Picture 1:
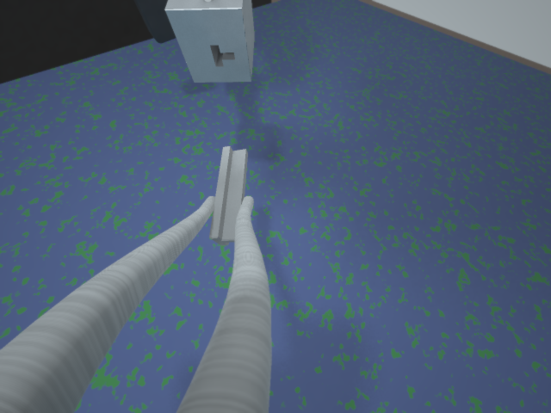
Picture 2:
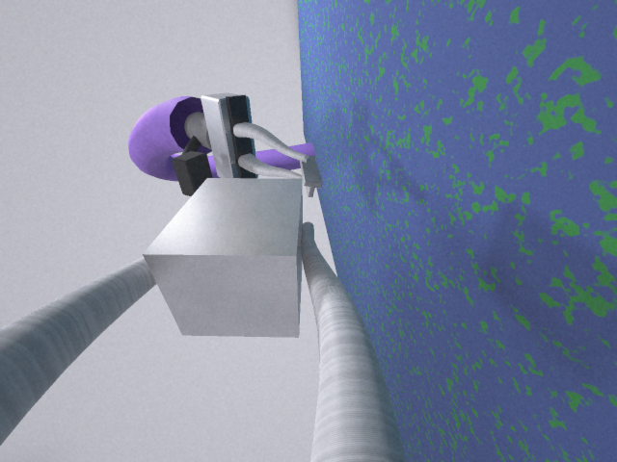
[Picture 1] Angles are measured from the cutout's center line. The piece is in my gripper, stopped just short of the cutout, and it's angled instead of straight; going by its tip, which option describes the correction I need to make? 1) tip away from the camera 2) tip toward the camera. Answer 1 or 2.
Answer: 2
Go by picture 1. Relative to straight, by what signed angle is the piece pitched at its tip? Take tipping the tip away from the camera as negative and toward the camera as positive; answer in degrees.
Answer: -5°
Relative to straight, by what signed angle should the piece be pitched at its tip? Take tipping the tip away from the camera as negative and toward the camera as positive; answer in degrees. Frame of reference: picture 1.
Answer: +5°
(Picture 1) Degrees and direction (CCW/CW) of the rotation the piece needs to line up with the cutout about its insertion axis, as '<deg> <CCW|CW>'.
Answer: 12 CW
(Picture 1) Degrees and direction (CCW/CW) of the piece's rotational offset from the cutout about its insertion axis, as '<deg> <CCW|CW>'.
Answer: 12 CCW
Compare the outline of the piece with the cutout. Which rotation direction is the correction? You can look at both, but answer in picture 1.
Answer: Clockwise
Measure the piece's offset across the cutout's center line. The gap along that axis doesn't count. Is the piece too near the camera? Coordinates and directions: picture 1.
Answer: No
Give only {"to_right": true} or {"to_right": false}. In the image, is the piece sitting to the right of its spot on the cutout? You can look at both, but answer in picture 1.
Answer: {"to_right": true}
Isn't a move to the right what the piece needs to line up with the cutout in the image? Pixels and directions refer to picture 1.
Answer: No
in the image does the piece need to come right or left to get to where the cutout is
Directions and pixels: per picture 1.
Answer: left
